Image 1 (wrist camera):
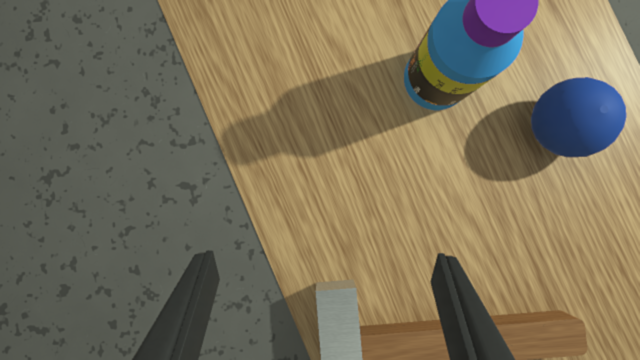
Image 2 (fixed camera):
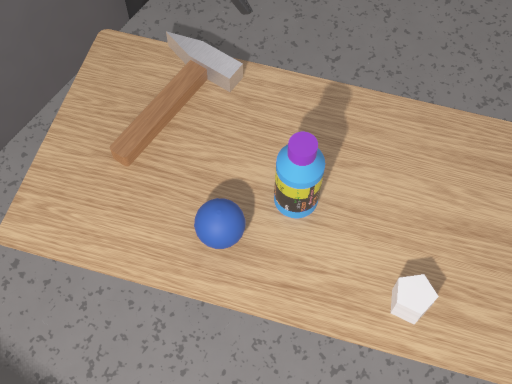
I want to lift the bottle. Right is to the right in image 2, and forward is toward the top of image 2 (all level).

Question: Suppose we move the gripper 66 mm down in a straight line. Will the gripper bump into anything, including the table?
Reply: No.
